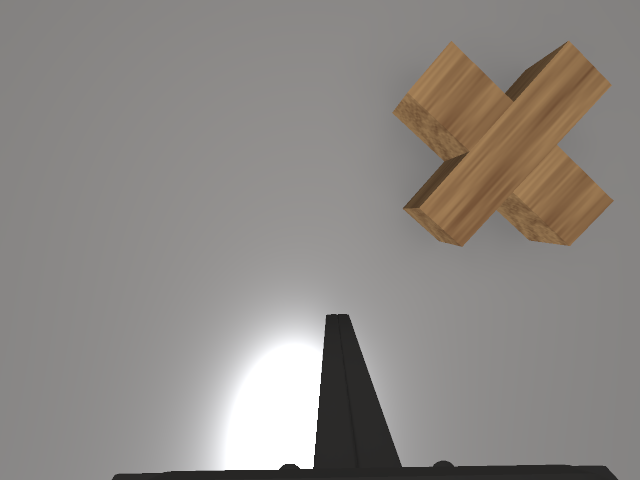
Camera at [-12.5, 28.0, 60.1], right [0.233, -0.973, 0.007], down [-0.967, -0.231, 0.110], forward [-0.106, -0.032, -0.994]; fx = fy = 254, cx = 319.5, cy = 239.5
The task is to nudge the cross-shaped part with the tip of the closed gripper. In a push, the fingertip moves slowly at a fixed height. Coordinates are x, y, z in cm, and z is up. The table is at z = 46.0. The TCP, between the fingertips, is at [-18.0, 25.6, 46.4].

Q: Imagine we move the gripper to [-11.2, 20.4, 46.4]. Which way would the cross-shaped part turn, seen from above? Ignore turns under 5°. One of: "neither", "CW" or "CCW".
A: CCW

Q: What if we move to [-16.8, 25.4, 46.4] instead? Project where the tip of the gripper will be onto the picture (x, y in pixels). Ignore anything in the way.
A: [346, 297]

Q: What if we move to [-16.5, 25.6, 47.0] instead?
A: [344, 295]

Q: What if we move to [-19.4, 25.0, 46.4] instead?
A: [342, 342]
